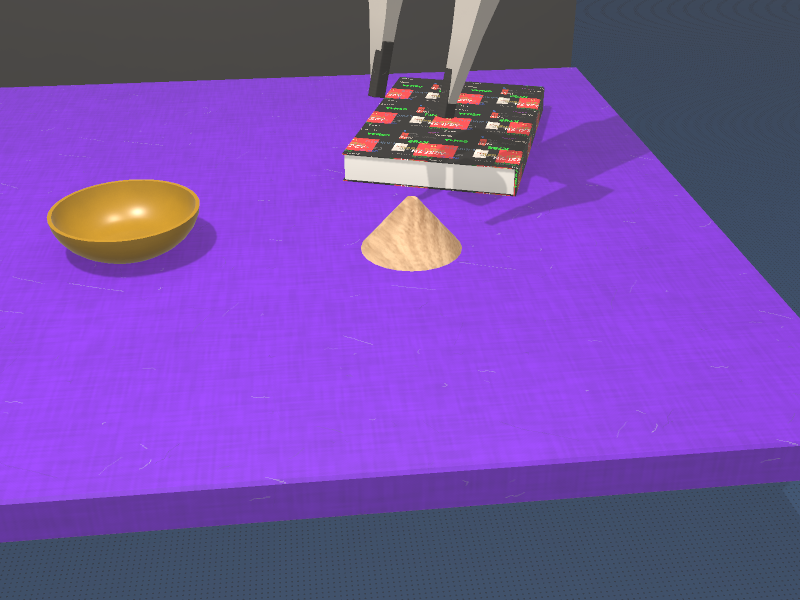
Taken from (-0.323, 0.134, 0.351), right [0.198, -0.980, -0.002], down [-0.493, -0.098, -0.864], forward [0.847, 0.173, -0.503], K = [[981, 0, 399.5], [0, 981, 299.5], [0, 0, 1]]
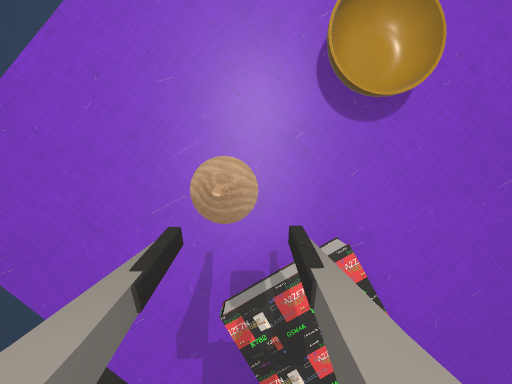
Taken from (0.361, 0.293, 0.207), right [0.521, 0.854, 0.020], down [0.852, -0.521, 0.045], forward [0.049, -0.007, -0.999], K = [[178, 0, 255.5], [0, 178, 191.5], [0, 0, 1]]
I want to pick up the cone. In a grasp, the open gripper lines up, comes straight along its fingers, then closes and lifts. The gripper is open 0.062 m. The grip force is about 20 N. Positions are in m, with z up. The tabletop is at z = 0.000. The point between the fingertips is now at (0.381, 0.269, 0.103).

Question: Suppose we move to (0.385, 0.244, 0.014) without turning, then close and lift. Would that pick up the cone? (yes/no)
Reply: no
